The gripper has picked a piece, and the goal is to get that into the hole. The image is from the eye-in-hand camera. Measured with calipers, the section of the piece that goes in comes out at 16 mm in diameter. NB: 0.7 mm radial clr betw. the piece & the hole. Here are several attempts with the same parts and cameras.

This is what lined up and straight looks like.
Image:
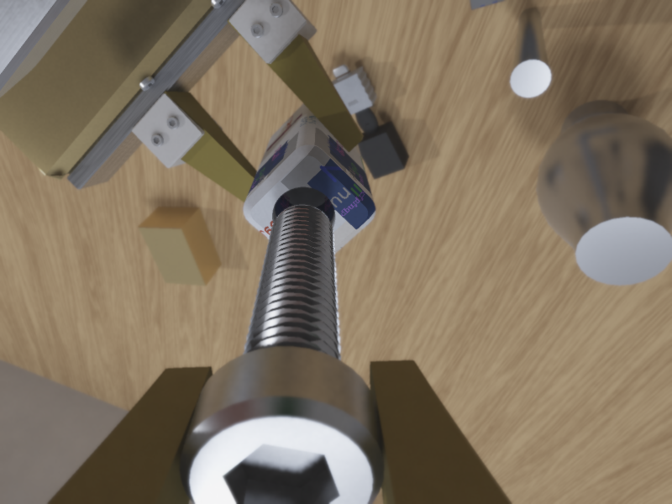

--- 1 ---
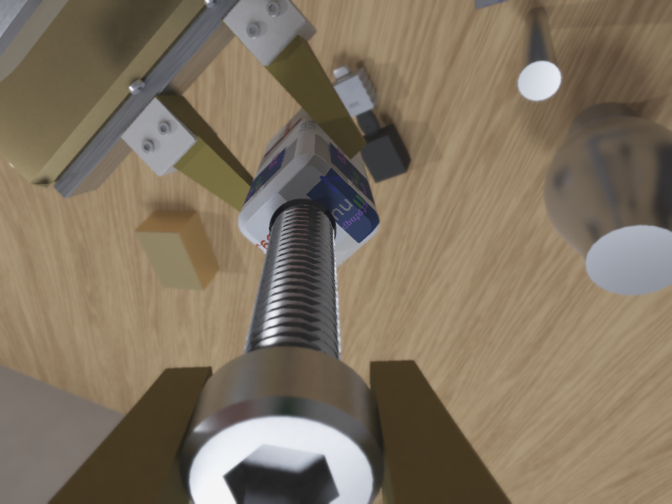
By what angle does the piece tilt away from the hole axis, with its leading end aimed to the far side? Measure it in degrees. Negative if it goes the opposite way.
0.0
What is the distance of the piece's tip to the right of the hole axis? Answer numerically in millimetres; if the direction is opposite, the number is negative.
0.1
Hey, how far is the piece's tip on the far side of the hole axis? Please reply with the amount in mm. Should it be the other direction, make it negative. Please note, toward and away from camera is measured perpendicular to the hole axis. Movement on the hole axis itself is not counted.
0.2
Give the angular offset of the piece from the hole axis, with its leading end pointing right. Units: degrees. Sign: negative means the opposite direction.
0.1
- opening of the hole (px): (302, 230)

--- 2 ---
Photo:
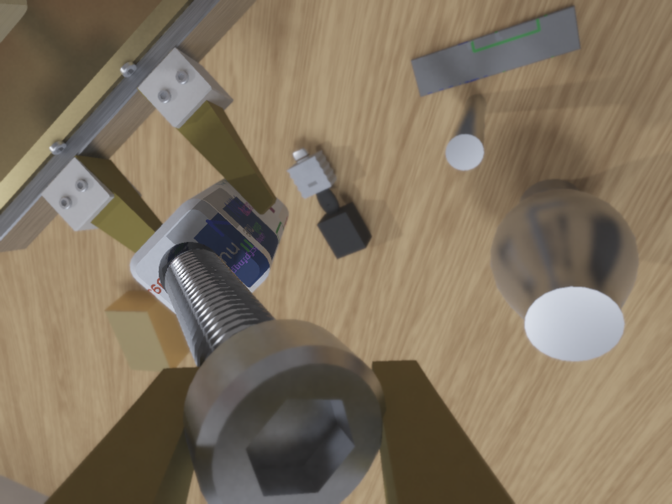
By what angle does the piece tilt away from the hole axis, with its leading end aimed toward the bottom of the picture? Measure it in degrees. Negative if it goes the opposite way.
0.9
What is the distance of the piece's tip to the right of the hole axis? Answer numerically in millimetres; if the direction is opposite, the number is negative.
2.1
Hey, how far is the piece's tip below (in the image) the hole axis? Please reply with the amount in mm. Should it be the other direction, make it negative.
-0.1
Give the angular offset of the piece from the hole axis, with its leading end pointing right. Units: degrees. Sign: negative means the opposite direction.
-23.1
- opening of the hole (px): (192, 274)

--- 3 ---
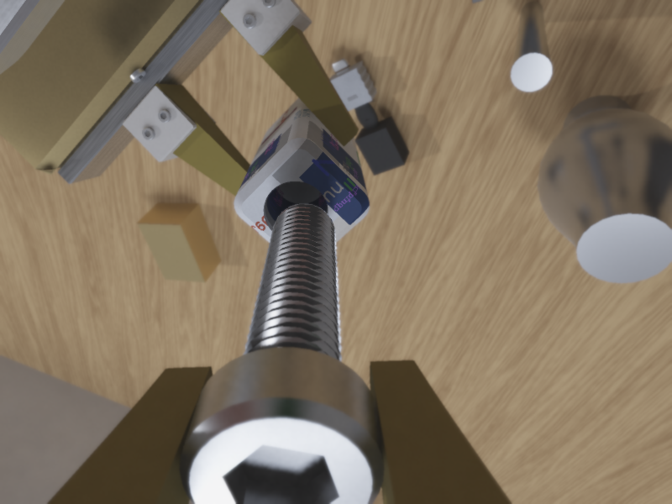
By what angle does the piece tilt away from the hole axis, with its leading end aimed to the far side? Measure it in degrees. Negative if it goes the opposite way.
0.0
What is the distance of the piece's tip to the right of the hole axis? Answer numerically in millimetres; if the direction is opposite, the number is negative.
2.7
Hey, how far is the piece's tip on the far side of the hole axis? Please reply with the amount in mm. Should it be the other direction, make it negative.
1.7
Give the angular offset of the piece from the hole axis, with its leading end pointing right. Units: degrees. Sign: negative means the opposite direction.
0.0
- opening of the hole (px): (295, 212)

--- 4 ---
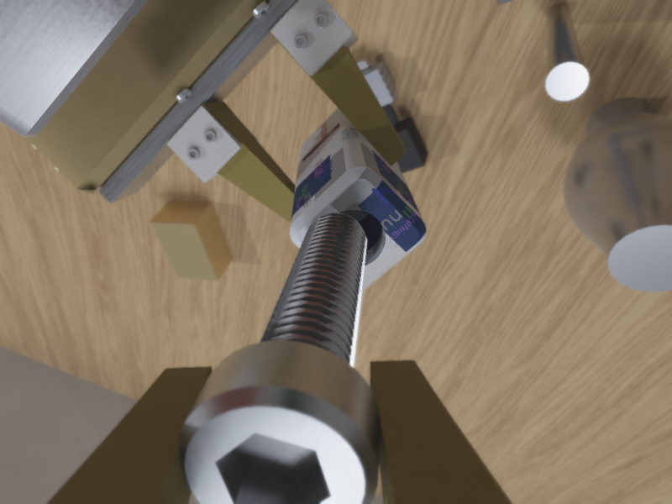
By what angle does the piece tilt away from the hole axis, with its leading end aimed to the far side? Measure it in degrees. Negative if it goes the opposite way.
5.0
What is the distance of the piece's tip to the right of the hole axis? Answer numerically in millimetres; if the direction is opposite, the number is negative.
-4.3
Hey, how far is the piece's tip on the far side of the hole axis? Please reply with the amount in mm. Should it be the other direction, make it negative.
-2.1
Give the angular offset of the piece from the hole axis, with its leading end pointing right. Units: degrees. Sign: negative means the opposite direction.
6.9
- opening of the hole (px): (352, 239)
